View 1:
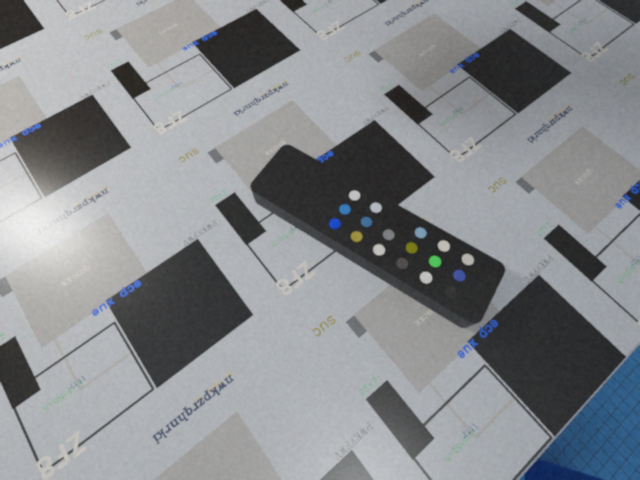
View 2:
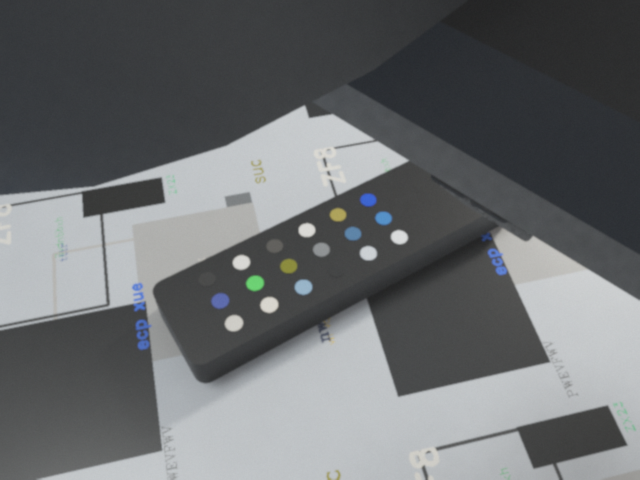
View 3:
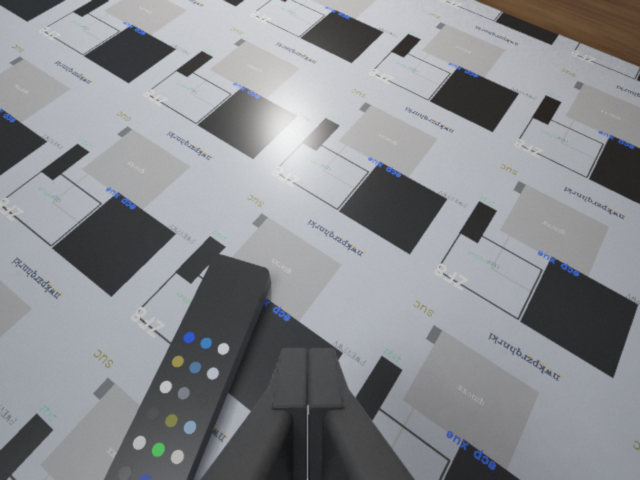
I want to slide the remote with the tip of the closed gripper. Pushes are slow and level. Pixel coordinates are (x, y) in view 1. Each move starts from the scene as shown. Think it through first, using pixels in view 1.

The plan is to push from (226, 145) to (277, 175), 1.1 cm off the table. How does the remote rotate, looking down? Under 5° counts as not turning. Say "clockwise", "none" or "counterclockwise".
Center of mass: (370, 230)
The line of the push goes through the center of mass.
That leaves almost no lever to turn it.
Answer: none

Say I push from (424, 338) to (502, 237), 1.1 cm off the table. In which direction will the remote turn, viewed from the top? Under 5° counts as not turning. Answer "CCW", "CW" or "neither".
Center of mass: (370, 230)
Looking along the push, its line passes 6.6 cm right of the center of mass.
Pushing on the right turns it counterclockwise.
Answer: CCW

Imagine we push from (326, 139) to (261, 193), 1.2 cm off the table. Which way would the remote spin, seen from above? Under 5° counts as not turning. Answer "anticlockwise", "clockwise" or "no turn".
Center of mass: (370, 230)
Looking along the push, its line passes 6.9 cm right of the center of mass.
Pushing on the right turns it counterclockwise.
Answer: anticlockwise

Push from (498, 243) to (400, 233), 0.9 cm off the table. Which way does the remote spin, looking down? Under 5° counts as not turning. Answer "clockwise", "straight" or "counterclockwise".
Center of mass: (370, 230)
The line of the push goes through the center of mass.
The fingertip meets that side 63° from head-on, so it slides along it, and the force ends up left of the center of mass.
That turns it clockwise.
Answer: clockwise

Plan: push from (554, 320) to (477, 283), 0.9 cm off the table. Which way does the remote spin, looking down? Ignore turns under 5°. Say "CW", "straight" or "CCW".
Center of mass: (370, 230)
Looking along the push, its line passes 0.1 cm left of the center of mass.
That leaves almost no lever to turn it.
Answer: straight

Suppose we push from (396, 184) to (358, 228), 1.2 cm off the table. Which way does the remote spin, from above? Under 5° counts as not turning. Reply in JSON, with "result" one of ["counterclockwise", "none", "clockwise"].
Center of mass: (370, 230)
Looking along the push, its line passes 0.6 cm right of the center of mass.
Pushing on the right turns it counterclockwise.
Answer: {"result": "counterclockwise"}
